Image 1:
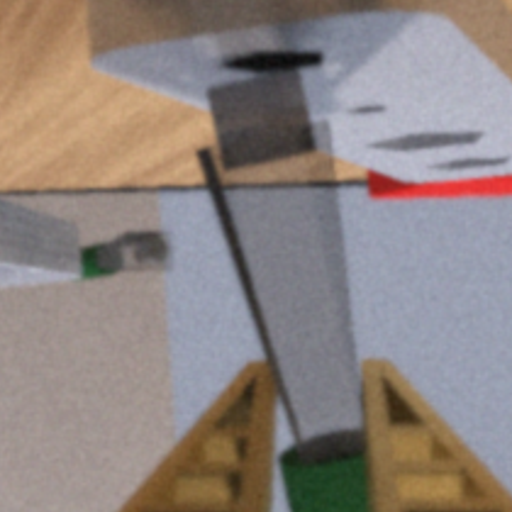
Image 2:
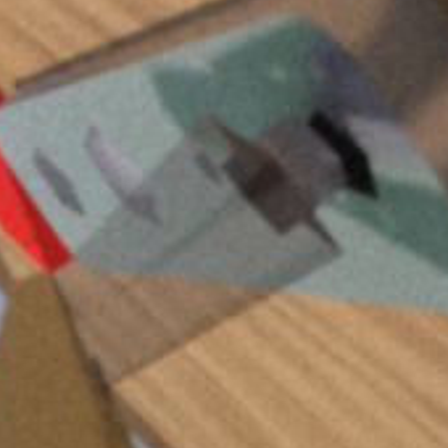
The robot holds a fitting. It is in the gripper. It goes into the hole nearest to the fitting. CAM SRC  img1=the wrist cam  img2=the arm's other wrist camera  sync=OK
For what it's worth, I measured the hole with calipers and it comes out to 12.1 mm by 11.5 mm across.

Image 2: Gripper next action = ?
Swing the fitting's back end 2° toward the top of the picture and 12° toward the viewer, pivoting on its tip. Turn it 16° anticlockwise, as seen from its back end. Shift the fitting 2 mm toward the bottom of the picture and 1 mm away from the viewer. Then push it straight in.
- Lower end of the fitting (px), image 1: (253, 78)
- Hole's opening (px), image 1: (275, 62)
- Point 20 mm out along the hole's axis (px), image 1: (288, 246)
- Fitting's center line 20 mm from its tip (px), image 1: (292, 258)
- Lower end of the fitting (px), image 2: (317, 145)
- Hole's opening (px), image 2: (339, 156)
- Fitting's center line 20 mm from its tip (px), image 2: (170, 261)
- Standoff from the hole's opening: 2 mm
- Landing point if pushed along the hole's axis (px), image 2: (328, 137)
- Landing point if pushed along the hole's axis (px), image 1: (252, 64)
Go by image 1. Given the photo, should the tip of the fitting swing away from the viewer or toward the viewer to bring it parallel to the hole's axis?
Away
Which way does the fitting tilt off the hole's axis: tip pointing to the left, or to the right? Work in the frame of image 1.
Left
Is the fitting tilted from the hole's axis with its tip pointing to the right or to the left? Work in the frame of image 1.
Left
